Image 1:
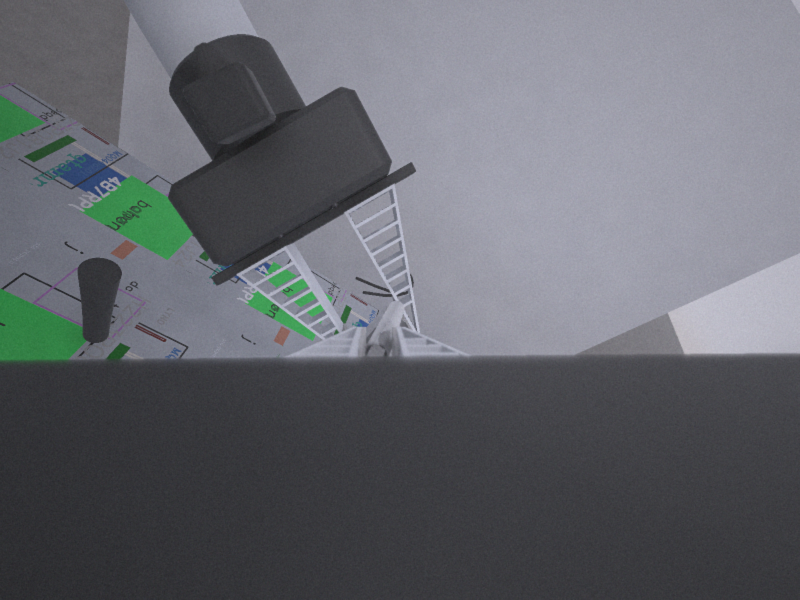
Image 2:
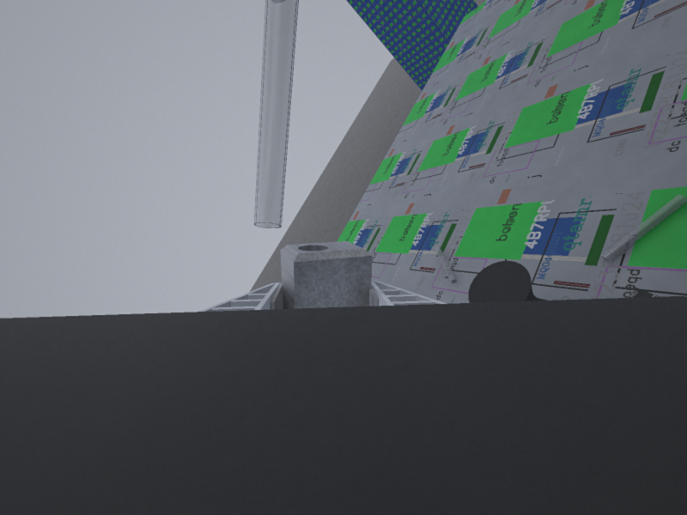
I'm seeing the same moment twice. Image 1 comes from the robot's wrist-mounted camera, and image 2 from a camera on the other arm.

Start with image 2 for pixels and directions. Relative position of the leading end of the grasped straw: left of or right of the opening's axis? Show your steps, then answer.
Tip at [267, 225], opening at [313, 247]
Gap along the axis ≈ 10.9 mm
Pushed straight in, it lands at [269, 257]
Its miss has a component of 43.9 px left
Scale that way ≈ 2.8 px/mm
Offset = 43.9 / 2.8 = 15.7 mm
=> left

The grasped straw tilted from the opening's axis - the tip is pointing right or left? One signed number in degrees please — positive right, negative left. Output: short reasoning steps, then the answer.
Tip at [267, 225]
50 mm back along its center line: [278, 52]
If it were straight, that would be at [260, 54]
The difference has a component of 19.2 px right
At about 3.57 px/mm, that's 19.2 / 3.57 = 5.4 mm
Its rear end leans asin(5.4 / 50) = 6° that way, so its tip points left
=> -6

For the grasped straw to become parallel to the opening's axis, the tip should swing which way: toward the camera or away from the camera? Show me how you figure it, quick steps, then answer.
Tip at [267, 225]
50 mm back along its center line: [278, 52]
If it were straight, that would be at [260, 54]
The difference has a component of 5.1 px toward the camera
At about 1.35 px/mm, that's 5.1 / 1.35 = 3.8 mm
Its rear end leans asin(3.8 / 50) = 4° that way, so its tip points away from the camera
=> toward

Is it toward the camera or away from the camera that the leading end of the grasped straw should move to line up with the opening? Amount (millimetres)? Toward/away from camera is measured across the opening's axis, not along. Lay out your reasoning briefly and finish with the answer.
Image 2: tip at [267, 225], opening at [313, 247]
Image 1: tip at [396, 308], opening at [388, 340]
Let g be the gap along the axis, d the offset away from image 2's camera, and s the offset to the right in image 2
s ≈ -15.7 mm
In image 2 it looks 7.5 mm out along the axis: 0.98 g + 0.2 d + 0.01 s = 7.5
In image 1 it looks -16.8 mm out along the axis: 0.28 g + 0.83 d + 0.49 s = -16.8
Solving: g = 10.8 mm, d = -14.6 mm
=> away, 14.6 mm

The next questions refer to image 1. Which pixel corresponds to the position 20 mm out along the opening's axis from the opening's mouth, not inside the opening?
[388, 350]

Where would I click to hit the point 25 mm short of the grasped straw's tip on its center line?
[391, 318]

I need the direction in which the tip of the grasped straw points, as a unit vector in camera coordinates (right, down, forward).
[0.07, -0.18, 0.98]

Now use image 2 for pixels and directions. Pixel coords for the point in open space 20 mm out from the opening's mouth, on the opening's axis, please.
[312, 195]

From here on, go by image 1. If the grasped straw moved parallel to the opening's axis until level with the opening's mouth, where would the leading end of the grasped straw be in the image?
[395, 304]

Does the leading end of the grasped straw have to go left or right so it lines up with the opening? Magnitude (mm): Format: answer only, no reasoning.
left, 4.5 mm

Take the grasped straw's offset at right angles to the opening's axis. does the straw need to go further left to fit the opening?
yes
